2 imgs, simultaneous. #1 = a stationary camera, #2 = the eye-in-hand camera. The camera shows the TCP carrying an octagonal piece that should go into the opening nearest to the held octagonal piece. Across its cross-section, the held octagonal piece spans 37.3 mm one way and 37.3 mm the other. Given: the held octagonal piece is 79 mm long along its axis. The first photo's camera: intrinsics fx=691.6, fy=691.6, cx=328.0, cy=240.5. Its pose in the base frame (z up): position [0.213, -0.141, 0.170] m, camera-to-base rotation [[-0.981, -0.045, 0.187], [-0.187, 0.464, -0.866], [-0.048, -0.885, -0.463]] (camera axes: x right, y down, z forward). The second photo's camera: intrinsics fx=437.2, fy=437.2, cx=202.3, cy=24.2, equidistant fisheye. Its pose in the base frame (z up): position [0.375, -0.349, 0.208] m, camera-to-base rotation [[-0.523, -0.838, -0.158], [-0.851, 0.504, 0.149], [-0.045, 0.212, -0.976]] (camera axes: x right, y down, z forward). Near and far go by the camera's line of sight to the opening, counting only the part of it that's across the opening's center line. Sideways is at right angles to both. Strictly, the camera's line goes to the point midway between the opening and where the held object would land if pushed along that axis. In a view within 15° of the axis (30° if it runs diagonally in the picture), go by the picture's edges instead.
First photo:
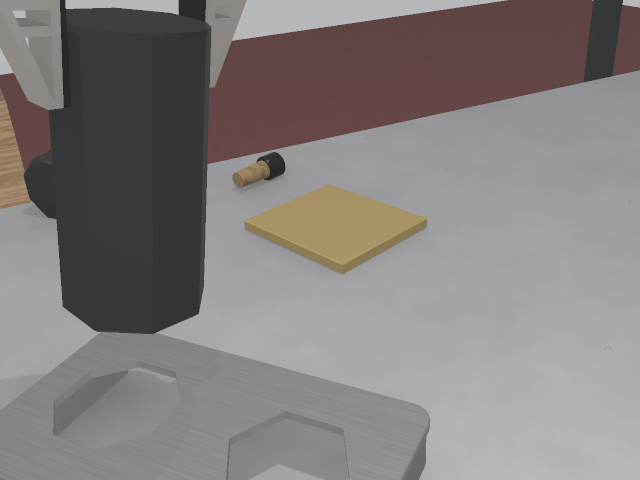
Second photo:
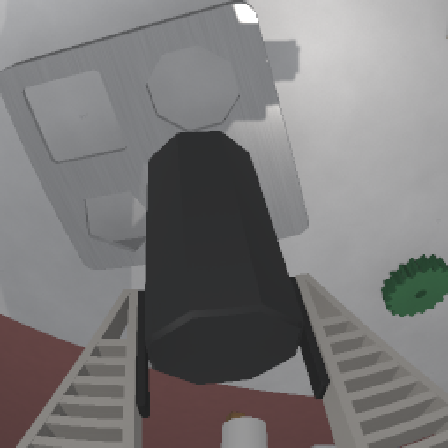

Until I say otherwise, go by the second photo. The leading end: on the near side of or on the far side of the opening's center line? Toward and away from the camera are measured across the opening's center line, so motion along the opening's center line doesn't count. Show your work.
The second photo: leading end at (199, 171), opening at (192, 90)
The first photo: leading end at (136, 299), opening at (117, 401)
Let g be the gap along the axis, d the offset away from the second photo's camera, and s the offset to the right in the second photo
s ≈ 7.4 mm
In the second photo it looks 29.9 mm out along the axis: 0.36 g + 0.93 d - 0.05 s = 29.9
In the first photo it looks 26.5 mm out along the axis: 0.79 g - 0.58 d + 0.18 s = 26.5
Solving: g = 43.4 mm, d = 15.7 mm
Final answer: Far side
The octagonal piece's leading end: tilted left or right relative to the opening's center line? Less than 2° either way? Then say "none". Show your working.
Leading end at (199, 171)
50 mm back along its center line: (213, 270)
If it were straight, that would be at (190, 261)
The difference has a component of 24.7 px right
At about 3.54 px/mm, that's 24.7 / 3.54 = 7.0 mm
Its rear end leans asin(7.0 / 50) = 8° that way, so its leading end points left
Final answer: Left
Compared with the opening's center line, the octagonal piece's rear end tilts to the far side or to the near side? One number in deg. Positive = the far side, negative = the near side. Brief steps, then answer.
Leading end at (199, 171)
50 mm back along its center line: (213, 270)
If it were straight, that would be at (190, 261)
The difference has a component of 8.1 px to the far side
At about 2.44 px/mm, that's 8.1 / 2.44 = 3.3 mm
Its rear end leans asin(3.3 / 50) = 4° that way, so its leading end points to the near side
Final answer: +4
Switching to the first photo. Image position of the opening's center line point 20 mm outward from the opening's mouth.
(105, 352)
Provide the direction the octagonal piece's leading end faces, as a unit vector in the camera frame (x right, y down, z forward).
[-0.10, 0.90, 0.43]
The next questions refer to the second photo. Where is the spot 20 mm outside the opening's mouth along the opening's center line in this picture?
(189, 107)
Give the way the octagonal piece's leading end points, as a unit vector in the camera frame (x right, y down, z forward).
[-0.08, -0.29, 0.95]
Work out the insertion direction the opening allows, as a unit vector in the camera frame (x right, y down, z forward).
[0.04, -0.21, 0.98]
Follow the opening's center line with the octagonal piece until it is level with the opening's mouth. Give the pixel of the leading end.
(204, 123)
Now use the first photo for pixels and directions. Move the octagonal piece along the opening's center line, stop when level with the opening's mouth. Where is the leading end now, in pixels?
(160, 414)
